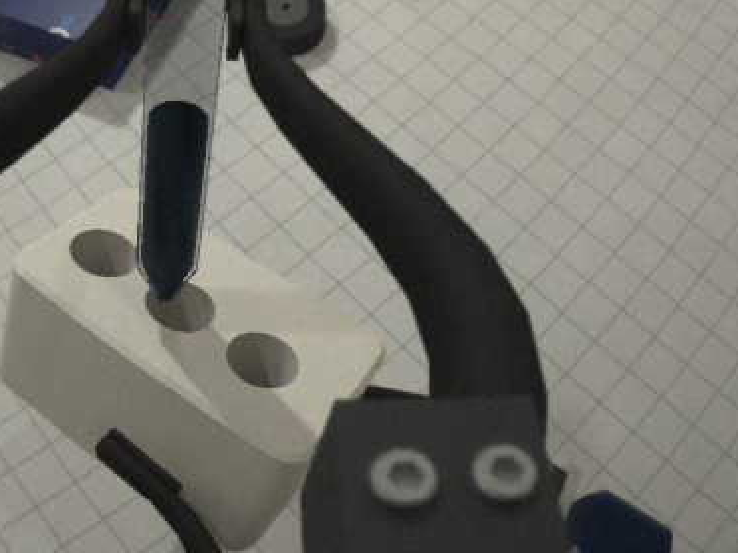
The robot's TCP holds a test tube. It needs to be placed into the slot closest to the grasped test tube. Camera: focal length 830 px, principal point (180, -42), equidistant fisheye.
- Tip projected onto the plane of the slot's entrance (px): (161, 307)
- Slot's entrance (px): (180, 305)
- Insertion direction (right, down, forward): [-0.23, 0.90, 0.37]

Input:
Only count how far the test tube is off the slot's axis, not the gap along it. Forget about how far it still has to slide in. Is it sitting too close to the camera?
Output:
Yes
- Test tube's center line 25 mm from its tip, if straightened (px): (191, 215)
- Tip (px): (164, 297)

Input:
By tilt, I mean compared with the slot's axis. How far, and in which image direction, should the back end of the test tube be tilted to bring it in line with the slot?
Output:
9° to the right

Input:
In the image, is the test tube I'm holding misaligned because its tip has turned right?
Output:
Yes

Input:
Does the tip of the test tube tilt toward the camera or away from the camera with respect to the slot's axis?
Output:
Away

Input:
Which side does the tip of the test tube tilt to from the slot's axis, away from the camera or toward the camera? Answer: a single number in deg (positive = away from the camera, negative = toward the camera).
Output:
+6
